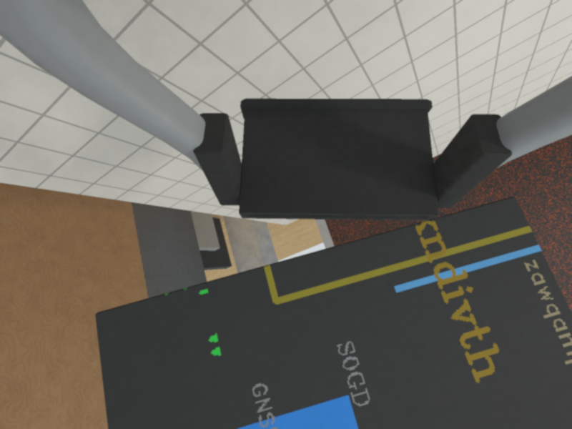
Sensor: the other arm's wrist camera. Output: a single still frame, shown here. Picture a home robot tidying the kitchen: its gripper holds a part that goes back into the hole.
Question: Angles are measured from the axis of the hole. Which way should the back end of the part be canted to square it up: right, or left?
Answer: It should be canted left.
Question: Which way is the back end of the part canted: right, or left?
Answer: It's canted right.
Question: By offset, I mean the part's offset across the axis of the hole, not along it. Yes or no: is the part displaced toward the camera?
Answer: Yes
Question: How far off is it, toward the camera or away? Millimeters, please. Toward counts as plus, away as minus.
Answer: +57.5 mm
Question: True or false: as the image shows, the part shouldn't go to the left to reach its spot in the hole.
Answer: True
